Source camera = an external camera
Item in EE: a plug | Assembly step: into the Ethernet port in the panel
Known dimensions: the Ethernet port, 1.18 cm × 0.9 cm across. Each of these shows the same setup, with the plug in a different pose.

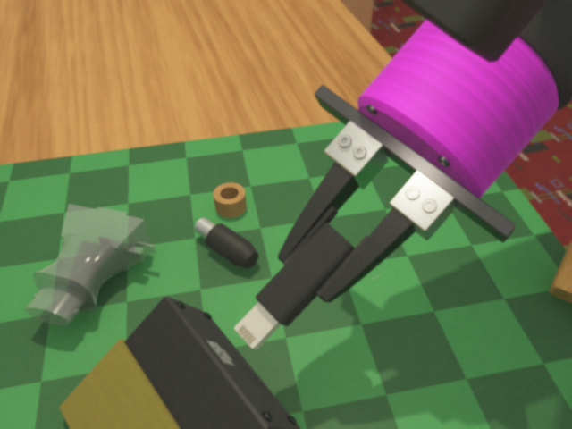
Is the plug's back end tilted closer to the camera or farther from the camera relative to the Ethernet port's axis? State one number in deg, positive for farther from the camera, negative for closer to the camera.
3
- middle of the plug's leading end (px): [245, 339]

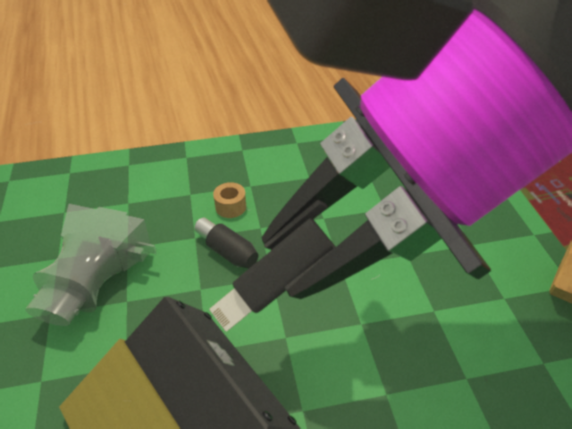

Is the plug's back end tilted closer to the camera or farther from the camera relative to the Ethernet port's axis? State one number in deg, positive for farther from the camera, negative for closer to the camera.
-6
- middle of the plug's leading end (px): [219, 319]

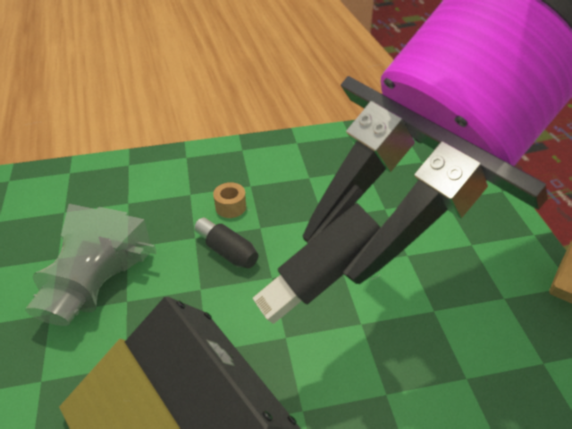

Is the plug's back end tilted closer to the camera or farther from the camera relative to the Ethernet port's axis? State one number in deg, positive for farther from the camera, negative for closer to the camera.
1
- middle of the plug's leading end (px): [262, 311]

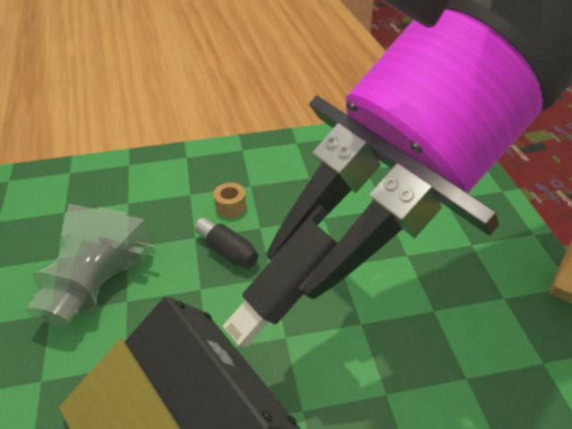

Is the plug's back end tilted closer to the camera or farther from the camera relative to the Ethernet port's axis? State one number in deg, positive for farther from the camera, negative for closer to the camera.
0
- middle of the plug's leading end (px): [234, 337]

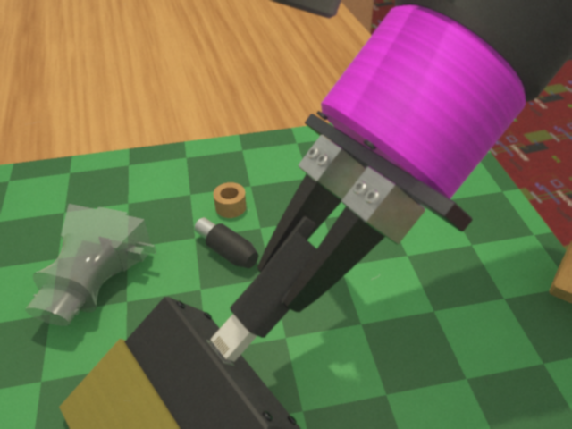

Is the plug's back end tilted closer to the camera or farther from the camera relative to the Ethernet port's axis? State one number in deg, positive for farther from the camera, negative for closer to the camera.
0
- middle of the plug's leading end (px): [222, 350]

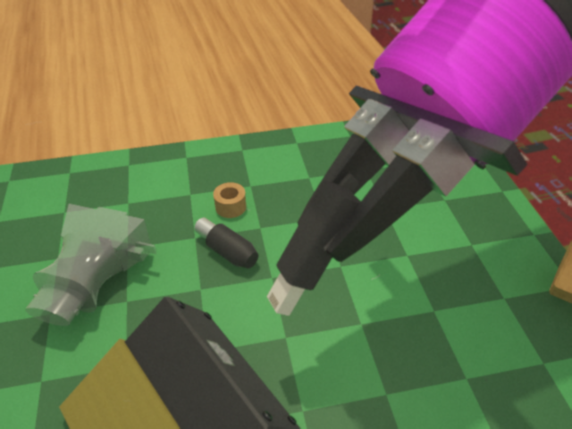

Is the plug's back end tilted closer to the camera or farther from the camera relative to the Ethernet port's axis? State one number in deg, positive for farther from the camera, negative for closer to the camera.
-17
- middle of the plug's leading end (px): [277, 306]

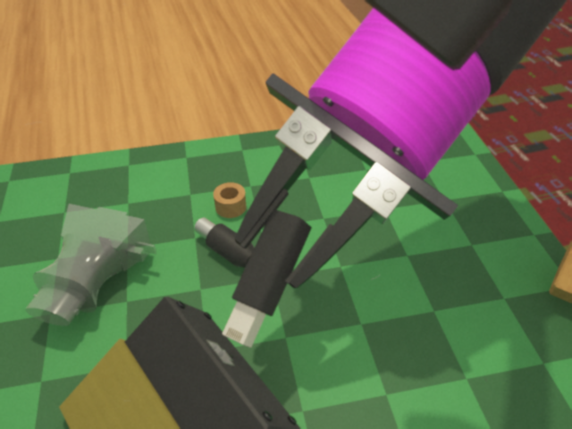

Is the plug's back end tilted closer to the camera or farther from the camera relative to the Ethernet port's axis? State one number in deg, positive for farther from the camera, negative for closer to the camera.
11
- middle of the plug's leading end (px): [236, 341]

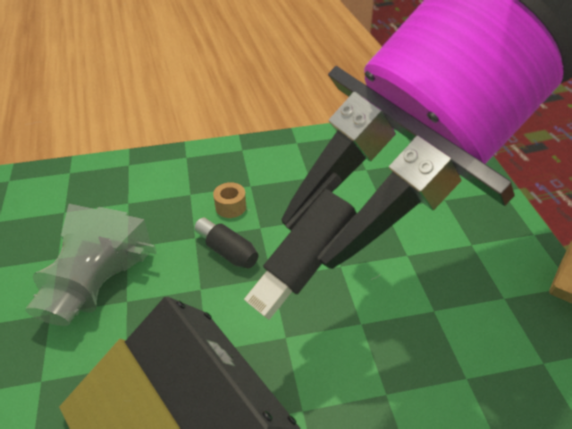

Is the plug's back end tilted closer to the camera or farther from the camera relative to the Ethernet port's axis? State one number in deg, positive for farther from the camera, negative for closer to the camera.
9
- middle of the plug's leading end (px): [256, 309]
